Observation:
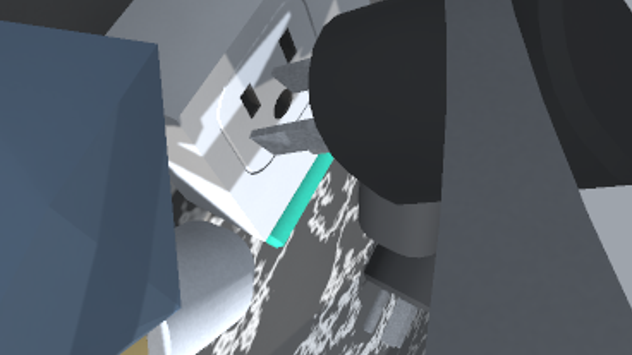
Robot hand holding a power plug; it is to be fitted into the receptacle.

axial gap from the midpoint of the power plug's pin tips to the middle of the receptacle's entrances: 6.9 mm
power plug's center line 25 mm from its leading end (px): (405,103)
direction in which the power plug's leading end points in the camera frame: [-0.74, 0.20, 0.64]
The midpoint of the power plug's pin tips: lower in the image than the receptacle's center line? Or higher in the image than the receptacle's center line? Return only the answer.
lower
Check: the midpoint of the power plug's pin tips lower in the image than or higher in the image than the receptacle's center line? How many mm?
5.2 mm lower
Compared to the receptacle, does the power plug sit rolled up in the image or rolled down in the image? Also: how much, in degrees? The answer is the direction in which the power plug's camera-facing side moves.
2° down
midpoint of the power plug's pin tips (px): (291,126)
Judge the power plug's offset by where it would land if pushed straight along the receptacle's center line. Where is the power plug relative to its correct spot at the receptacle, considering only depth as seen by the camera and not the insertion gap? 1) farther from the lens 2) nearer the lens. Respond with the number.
2
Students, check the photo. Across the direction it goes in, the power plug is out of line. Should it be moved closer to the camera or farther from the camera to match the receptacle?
Farther
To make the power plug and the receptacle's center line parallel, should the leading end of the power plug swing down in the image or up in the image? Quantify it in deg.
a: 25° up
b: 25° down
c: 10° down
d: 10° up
a
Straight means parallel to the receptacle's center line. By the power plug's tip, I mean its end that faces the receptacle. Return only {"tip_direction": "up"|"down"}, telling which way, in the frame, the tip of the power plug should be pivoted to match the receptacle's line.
{"tip_direction": "up"}
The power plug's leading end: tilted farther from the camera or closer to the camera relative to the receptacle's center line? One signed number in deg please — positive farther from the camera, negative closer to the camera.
25
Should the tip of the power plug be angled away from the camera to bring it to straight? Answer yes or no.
no
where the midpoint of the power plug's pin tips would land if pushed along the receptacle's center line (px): (259,111)
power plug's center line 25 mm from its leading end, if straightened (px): (418,183)
